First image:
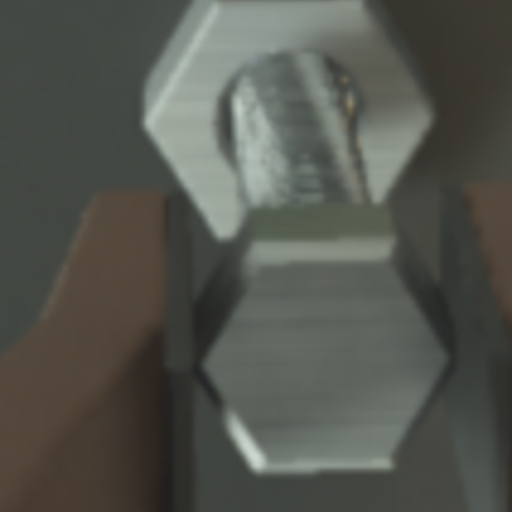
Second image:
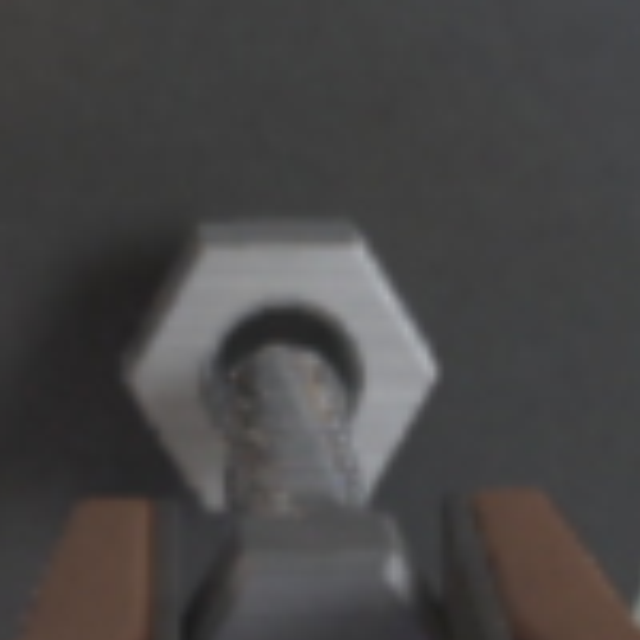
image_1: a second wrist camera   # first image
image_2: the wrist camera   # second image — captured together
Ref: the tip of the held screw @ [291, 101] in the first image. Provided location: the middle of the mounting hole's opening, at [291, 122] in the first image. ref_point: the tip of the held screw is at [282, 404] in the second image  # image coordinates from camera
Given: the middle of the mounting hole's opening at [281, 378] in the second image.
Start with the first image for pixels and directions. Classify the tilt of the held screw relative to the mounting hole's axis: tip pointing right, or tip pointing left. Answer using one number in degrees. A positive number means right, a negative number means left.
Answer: 0
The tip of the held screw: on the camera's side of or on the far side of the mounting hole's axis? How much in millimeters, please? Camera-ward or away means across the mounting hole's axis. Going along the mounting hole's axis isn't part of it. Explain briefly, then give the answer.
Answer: The first image: tip at [291, 101], mounting hole at [291, 122]
The second image: tip at [282, 404], mounting hole at [281, 378]
Let g be the gap along the axis, d the offset away from the first image's camera, and s the offset to the right in the first image
s ≈ 0.1 mm
In the first image it looks -1.4 mm out along the axis: 0.34 g + 0.94 d = -1.4
In the second image it looks 1.6 mm out along the axis: 0.23 g - 0.97 d - 0.05 s = 1.6
Solving: g = 0.3 mm, d = -1.6 mm
So: camera's side, 1.6 mm
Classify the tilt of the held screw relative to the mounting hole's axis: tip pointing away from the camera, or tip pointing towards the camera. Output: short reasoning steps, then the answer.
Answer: If it were straight, the held screw would be seen about 20° from end-on
It's seen about 17° from end-on
Its rear end leans 20 - 17 = 3° towards the camera, so its tip points away from the camera
So: away
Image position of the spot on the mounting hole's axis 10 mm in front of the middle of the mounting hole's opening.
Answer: [297, 175]
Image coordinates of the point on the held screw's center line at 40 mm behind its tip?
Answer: [320, 316]
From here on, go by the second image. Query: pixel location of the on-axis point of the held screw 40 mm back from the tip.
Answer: [313, 633]
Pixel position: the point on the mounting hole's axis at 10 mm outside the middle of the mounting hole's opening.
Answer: [288, 416]
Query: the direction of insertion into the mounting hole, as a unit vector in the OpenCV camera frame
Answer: [-0.07, -0.18, 0.98]
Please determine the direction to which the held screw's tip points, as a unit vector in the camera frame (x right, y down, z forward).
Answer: [-0.07, -0.24, 0.97]
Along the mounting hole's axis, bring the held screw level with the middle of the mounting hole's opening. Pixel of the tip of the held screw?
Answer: [282, 403]
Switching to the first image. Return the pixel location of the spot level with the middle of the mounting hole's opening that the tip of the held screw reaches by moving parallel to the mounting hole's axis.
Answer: [290, 99]
